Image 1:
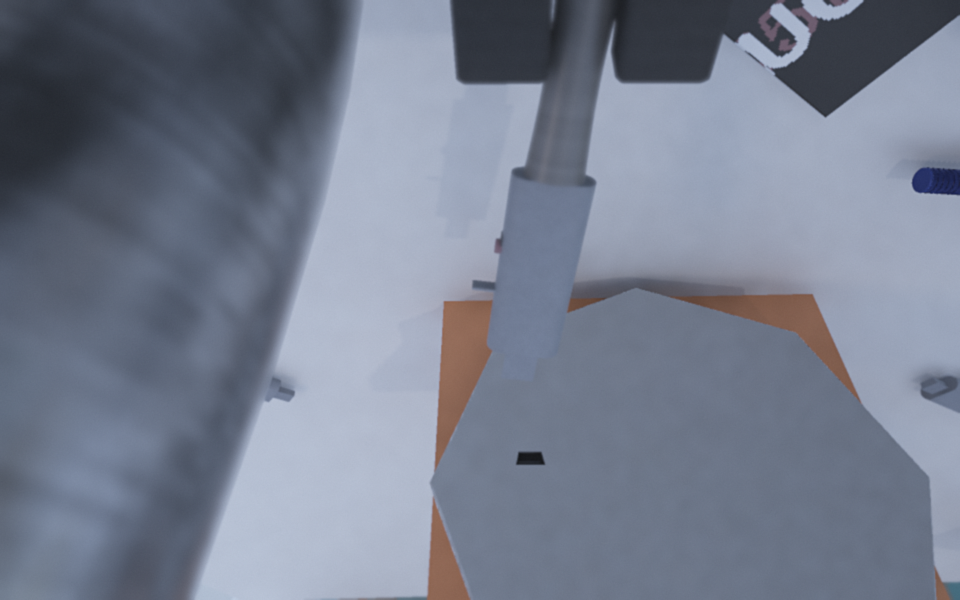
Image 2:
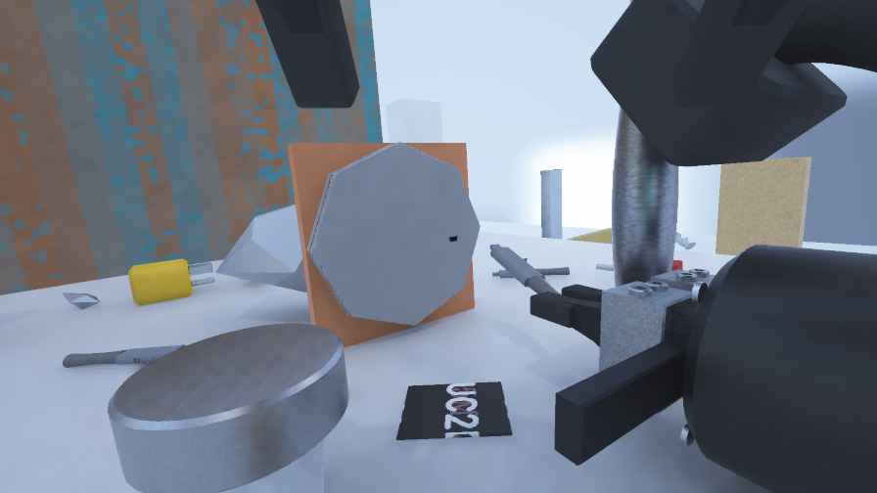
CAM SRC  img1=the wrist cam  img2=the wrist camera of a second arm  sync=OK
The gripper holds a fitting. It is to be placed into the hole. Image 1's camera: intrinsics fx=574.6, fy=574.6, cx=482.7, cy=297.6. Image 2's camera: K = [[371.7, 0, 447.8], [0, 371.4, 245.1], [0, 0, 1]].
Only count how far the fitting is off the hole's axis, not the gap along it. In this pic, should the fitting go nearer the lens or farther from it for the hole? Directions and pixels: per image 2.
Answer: Nearer
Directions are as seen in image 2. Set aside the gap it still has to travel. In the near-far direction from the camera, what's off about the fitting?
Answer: It's too far from the camera.
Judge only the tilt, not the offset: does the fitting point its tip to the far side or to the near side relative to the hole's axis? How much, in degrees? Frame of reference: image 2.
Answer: 3° to the far side
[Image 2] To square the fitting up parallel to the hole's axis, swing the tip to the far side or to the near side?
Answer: Near side
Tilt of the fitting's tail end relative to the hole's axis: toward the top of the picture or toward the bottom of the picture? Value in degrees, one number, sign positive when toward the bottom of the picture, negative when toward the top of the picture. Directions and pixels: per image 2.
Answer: 21
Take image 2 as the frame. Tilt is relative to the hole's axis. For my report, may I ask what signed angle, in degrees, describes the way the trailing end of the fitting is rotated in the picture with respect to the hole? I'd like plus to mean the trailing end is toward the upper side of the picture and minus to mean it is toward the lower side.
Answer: -21°
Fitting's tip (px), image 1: (516, 375)
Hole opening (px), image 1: (530, 458)
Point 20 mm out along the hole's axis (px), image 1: (533, 410)
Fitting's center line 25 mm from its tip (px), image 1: (543, 230)
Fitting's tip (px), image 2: (493, 246)
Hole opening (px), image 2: (453, 238)
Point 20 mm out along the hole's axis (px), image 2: (476, 242)
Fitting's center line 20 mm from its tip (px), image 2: (517, 266)
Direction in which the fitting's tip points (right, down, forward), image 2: [-0.43, -0.44, 0.79]
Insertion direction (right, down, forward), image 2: [-0.56, -0.11, 0.82]
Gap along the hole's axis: 30 mm
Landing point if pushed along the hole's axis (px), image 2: (457, 240)
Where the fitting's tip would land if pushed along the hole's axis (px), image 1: (515, 452)
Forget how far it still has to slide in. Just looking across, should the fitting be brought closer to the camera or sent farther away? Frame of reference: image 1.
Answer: closer
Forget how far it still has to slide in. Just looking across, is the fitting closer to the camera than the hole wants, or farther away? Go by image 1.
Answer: farther away
